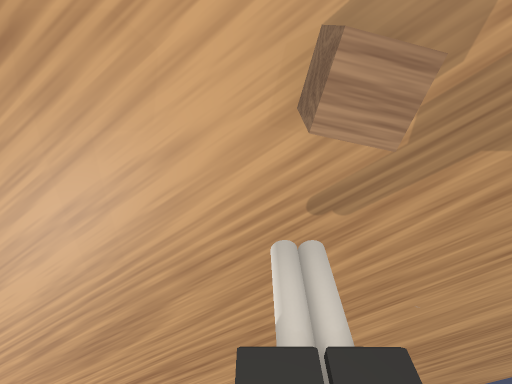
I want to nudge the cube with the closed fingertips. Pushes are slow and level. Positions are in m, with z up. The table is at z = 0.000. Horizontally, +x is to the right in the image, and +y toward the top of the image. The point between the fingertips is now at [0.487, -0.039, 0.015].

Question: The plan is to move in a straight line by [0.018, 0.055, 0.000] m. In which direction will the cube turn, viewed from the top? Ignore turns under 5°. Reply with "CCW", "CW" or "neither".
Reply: CCW
